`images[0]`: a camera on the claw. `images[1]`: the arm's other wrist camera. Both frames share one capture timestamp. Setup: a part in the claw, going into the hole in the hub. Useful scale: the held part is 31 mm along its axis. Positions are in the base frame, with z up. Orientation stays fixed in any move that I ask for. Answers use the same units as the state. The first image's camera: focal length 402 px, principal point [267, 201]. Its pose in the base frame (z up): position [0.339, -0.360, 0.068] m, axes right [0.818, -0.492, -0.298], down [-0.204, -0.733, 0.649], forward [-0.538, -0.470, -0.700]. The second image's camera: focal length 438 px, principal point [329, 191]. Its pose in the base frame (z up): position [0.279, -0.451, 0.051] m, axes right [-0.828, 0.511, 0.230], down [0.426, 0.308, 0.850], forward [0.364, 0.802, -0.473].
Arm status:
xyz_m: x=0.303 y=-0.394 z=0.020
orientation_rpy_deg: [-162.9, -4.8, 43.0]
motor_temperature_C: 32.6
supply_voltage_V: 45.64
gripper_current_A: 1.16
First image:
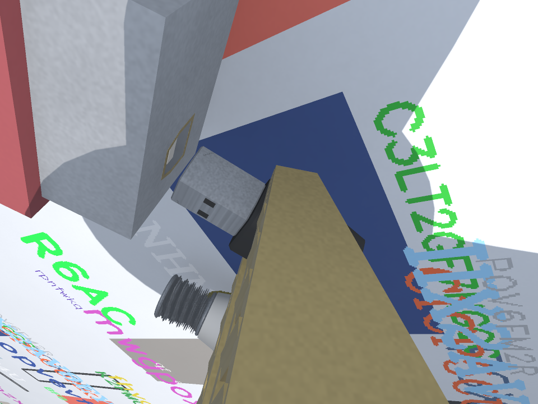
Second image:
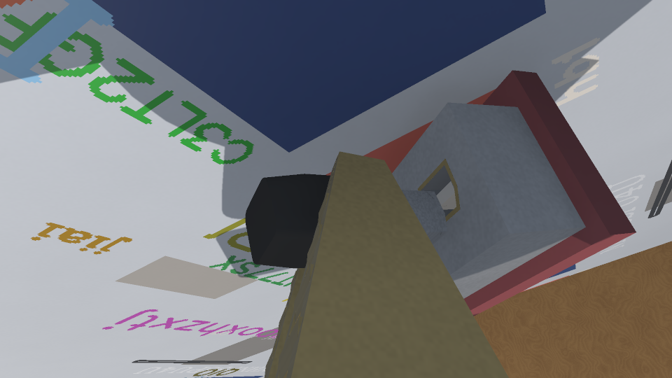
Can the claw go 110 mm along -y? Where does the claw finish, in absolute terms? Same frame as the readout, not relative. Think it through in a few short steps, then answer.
Now at x=0.303 y=-0.394 z=0.020
Move by x=0.000 y=-0.110 z=0.000
x: 0.303 + 0.000 = 0.303
y: -0.394 - 0.110 = -0.504
z: 0.020 + 0.000 = 0.020
Answer: x=0.303 y=-0.504 z=0.020

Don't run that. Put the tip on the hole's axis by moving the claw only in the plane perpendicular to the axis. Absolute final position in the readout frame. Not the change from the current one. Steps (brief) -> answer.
Now at x=0.303 y=-0.394 z=0.020
Move by x=0.000 y=0.000 z=-0.005
x: 0.303 + 0.000 = 0.303
y: -0.394 + 0.000 = -0.394
z: 0.020 - 0.005 = 0.015
Answer: x=0.303 y=-0.394 z=0.015
